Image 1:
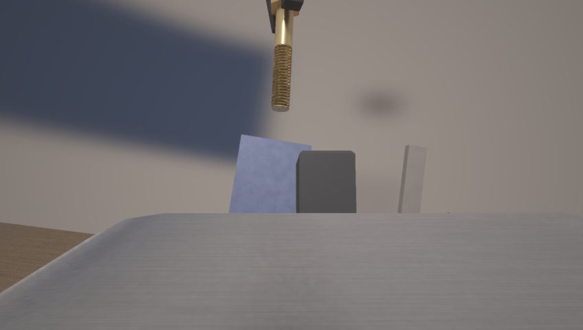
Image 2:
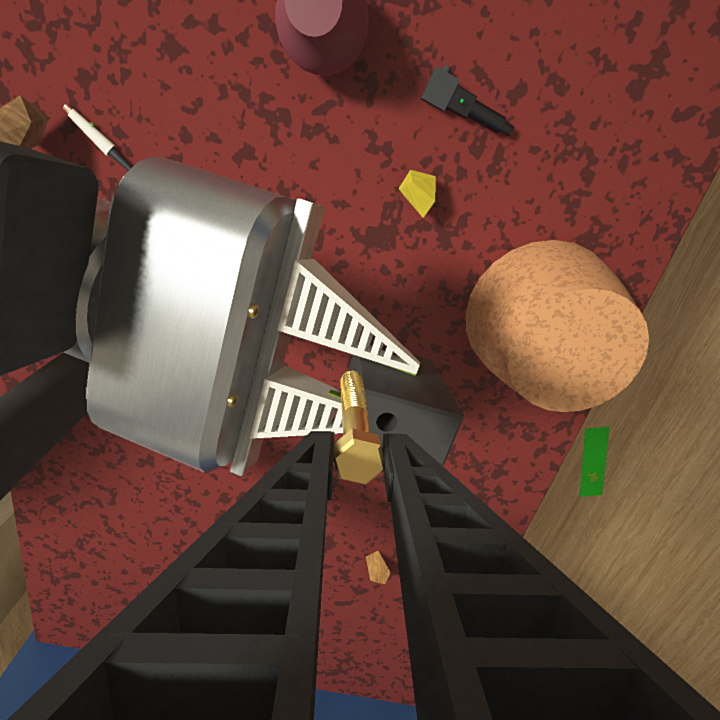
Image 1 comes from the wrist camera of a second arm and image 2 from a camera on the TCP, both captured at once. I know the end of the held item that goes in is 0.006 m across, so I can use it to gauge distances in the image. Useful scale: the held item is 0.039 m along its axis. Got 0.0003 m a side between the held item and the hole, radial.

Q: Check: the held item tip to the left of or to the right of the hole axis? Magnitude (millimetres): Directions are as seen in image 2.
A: Left, 8.6 mm

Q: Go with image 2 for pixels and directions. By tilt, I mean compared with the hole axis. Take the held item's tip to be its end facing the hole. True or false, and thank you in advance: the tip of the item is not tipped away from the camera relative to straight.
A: True

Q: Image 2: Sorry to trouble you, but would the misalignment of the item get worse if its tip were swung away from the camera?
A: No

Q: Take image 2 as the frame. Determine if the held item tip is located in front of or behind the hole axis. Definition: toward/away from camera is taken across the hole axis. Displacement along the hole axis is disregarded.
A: In front

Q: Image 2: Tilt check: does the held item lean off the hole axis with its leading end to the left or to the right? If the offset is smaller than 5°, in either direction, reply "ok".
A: ok
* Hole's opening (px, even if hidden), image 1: [321, 154]
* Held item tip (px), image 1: [280, 109]
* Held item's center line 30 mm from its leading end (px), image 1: [284, 21]
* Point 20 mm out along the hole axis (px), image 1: [320, 100]
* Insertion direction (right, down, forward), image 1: [0.00, 0.99, -0.10]
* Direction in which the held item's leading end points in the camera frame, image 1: [-0.04, 0.99, -0.15]
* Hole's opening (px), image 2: [386, 422]
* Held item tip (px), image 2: [351, 380]
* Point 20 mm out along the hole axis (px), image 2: [393, 455]
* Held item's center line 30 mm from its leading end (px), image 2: [357, 439]
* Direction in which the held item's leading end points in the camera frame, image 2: [-0.06, -0.37, 0.93]
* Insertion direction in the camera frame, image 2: [-0.03, -0.32, 0.95]
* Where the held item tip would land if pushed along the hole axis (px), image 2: [351, 365]
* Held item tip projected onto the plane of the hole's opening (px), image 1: [280, 147]

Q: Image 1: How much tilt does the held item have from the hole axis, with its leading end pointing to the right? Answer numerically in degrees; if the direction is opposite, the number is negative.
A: -2

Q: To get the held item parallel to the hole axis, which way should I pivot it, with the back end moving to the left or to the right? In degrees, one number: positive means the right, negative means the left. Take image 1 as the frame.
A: -2
